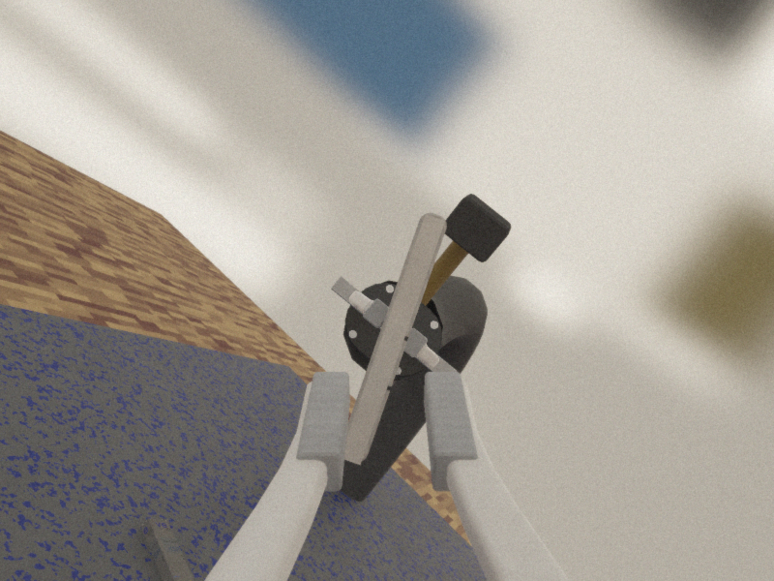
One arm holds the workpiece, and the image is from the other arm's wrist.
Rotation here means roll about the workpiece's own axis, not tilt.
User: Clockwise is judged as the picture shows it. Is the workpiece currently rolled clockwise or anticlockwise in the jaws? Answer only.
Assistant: anticlockwise
